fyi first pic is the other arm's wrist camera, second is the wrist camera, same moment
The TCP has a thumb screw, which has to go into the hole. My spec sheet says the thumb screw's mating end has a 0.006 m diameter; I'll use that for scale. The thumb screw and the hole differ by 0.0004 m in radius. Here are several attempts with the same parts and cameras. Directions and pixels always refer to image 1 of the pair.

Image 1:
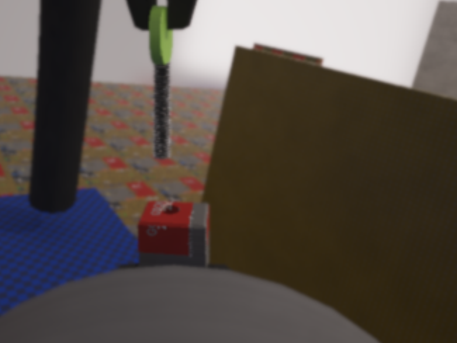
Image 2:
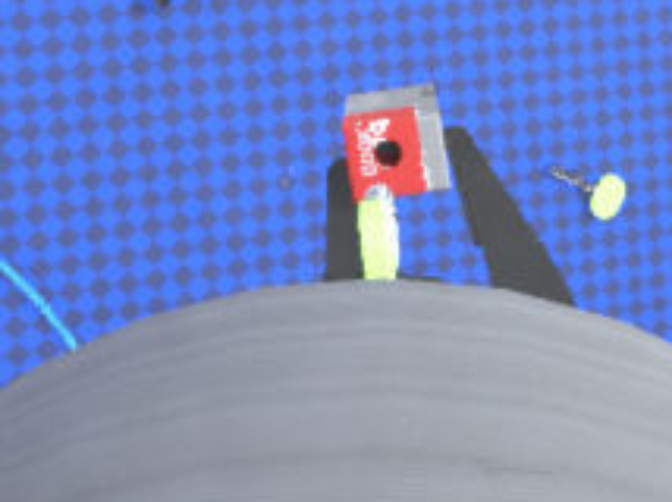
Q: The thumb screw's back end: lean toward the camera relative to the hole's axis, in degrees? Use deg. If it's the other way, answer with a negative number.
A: -1.0
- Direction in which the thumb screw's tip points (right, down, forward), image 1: [-0.01, 0.99, 0.16]

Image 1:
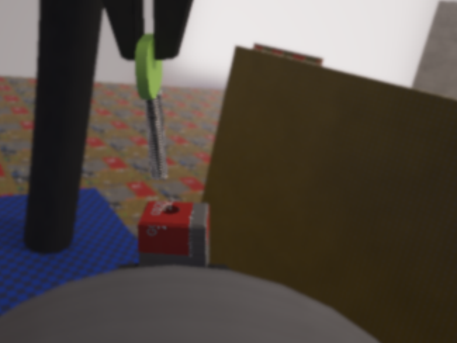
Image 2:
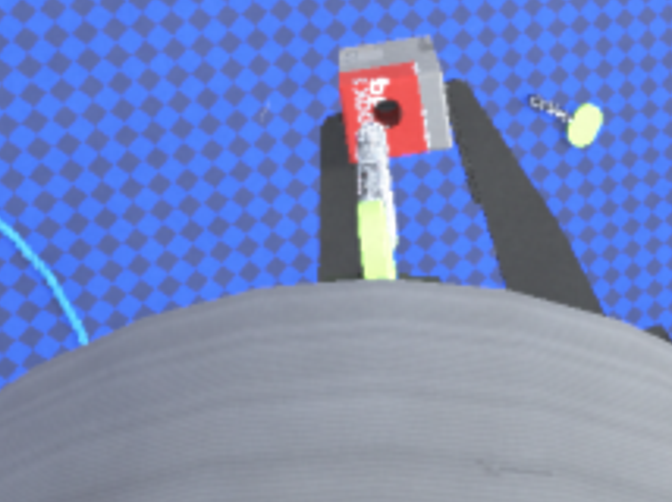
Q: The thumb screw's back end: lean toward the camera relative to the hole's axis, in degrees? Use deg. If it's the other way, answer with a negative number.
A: 12.2
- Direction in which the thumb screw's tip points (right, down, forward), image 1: [0.06, 0.92, 0.39]
